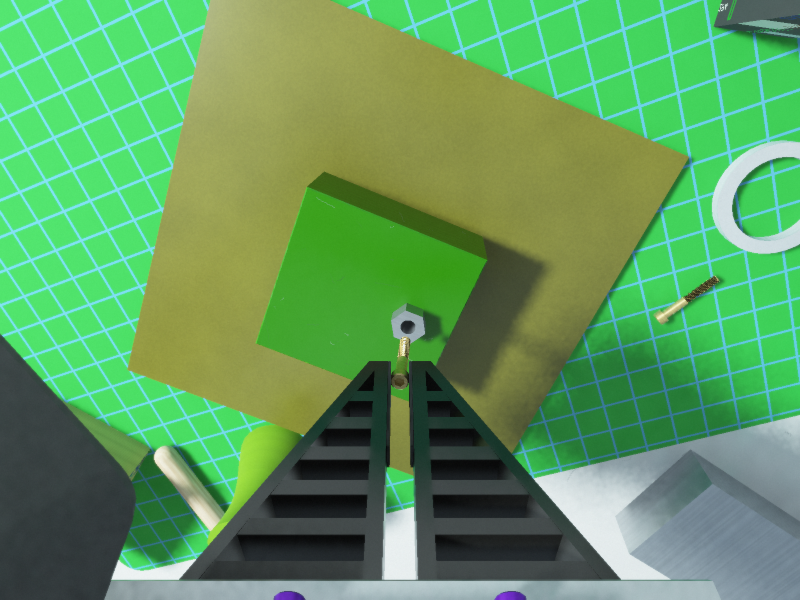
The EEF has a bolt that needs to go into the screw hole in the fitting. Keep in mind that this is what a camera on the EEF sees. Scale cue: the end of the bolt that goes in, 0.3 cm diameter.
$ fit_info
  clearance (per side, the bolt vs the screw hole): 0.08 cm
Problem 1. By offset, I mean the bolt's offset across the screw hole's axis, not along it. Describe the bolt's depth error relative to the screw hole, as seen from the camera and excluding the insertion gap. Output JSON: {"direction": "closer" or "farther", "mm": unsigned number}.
{"direction": "farther", "mm": 1}
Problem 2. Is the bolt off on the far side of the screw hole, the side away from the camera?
Yes
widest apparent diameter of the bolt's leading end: 11 px
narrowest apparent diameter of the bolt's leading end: 9 px
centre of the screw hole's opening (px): [408, 327]
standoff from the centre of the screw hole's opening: 7 mm
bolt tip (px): [405, 340]
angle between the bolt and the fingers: 15°
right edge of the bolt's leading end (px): [410, 341]
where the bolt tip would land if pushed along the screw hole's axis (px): [406, 330]
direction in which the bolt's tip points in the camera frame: [0.08, -0.39, 0.92]
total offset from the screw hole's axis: 1 mm
